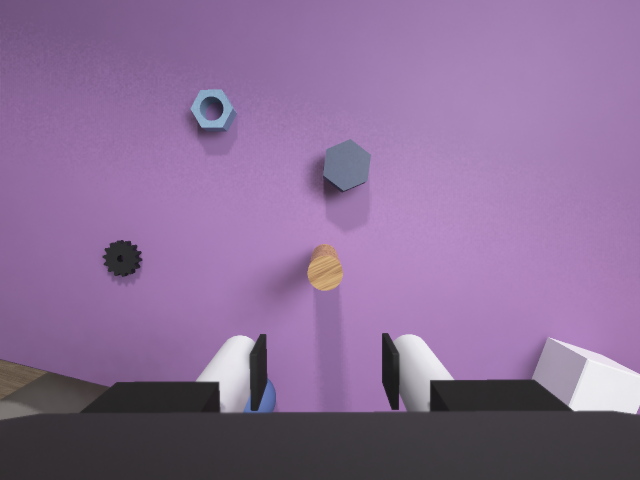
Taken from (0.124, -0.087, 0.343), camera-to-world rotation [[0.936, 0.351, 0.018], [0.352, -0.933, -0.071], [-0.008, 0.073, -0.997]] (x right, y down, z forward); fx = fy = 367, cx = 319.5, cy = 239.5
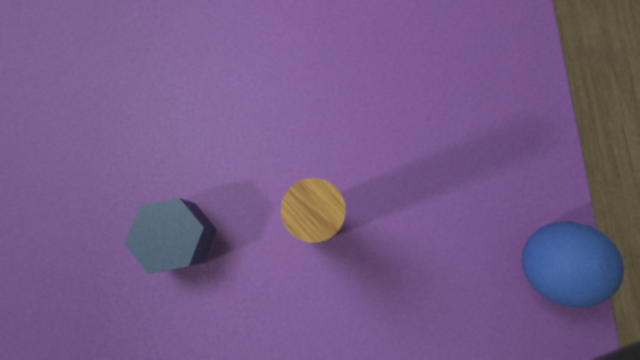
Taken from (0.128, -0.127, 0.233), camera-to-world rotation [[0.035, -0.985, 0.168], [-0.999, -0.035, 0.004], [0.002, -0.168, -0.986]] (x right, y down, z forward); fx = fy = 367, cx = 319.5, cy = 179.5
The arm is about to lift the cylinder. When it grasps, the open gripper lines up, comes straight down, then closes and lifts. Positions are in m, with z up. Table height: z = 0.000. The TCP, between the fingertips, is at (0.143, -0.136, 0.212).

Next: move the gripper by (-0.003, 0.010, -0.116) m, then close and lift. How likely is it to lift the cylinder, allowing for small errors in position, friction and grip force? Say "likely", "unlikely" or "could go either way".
could go either way
